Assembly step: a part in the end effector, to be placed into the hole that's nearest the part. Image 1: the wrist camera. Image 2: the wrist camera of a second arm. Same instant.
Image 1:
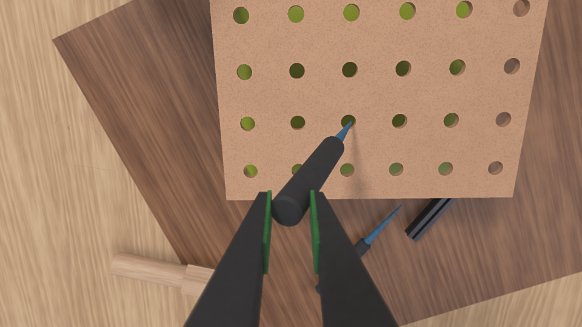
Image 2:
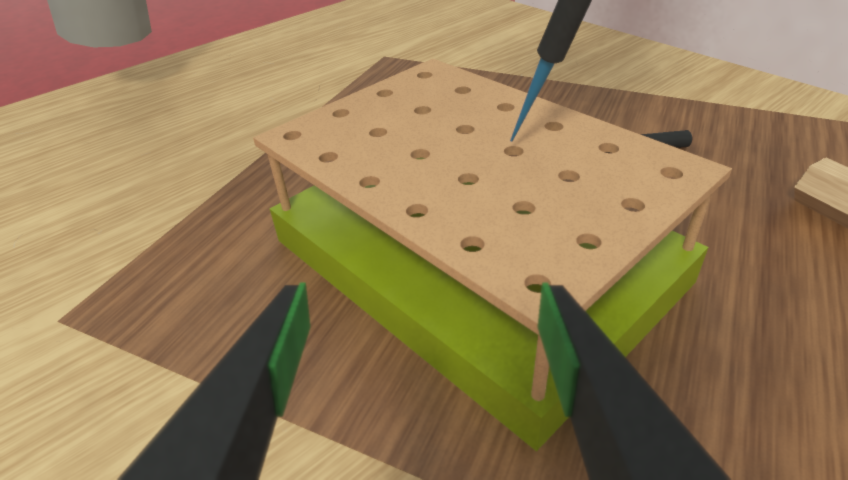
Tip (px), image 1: (351,122)
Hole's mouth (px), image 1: (348,122)
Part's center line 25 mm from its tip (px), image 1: (342,134)
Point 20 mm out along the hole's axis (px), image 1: (353,129)
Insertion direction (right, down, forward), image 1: [0.03, -0.31, 0.95]
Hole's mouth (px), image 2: (513,151)
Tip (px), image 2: (511,140)
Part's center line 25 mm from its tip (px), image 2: (531,96)
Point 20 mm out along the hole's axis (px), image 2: (515,112)
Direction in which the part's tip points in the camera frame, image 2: [-0.22, 0.61, 0.76]
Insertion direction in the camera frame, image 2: [0.05, 0.76, 0.65]
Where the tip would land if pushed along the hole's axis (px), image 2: (510,151)
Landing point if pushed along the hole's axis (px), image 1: (349,120)

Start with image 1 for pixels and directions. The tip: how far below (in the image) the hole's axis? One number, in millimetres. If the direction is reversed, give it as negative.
-1.0

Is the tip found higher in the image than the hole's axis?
Yes

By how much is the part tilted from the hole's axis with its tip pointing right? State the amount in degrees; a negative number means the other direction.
18

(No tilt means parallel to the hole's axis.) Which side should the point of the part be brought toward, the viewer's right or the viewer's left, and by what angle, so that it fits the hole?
The viewer's left, 18°

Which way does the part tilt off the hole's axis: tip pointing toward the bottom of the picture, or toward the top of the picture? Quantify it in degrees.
5 degrees up

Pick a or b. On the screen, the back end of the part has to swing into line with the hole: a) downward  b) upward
b
